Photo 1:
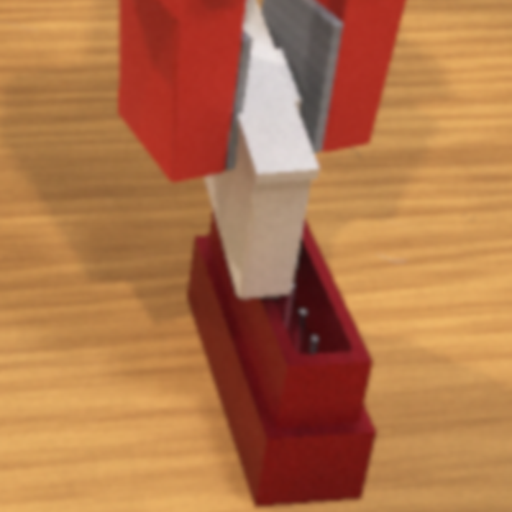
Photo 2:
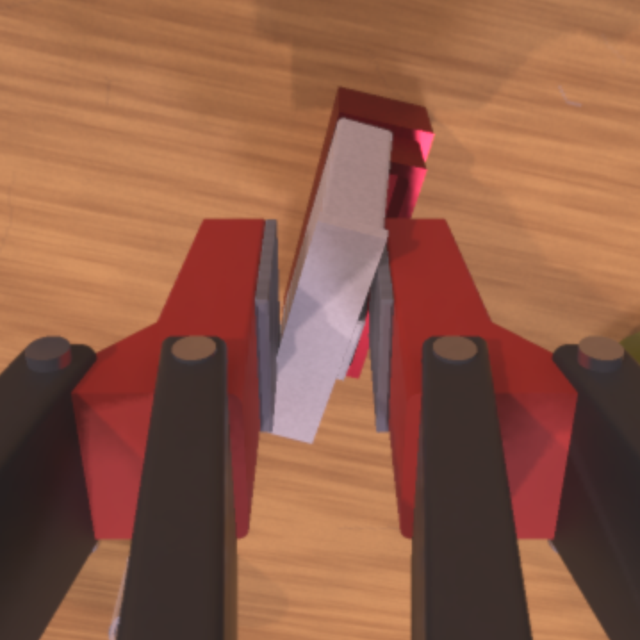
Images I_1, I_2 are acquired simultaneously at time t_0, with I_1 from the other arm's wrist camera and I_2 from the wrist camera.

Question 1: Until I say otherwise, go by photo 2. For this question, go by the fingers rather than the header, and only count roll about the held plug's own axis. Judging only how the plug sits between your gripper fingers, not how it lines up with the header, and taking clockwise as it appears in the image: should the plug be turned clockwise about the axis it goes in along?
No
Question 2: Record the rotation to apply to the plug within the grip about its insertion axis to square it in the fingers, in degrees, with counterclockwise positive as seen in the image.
+14°
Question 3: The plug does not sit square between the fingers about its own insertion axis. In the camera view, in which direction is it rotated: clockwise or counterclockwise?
Clockwise
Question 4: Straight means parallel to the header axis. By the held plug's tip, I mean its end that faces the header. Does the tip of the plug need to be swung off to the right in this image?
No.
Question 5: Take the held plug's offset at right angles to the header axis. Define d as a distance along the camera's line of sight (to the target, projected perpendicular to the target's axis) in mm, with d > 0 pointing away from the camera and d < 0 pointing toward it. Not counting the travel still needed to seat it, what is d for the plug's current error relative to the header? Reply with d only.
-12.0
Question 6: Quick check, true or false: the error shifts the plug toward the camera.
True
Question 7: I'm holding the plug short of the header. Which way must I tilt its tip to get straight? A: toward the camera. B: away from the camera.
B
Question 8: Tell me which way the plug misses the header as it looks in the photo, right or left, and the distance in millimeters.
Left, 3.0 millimeters
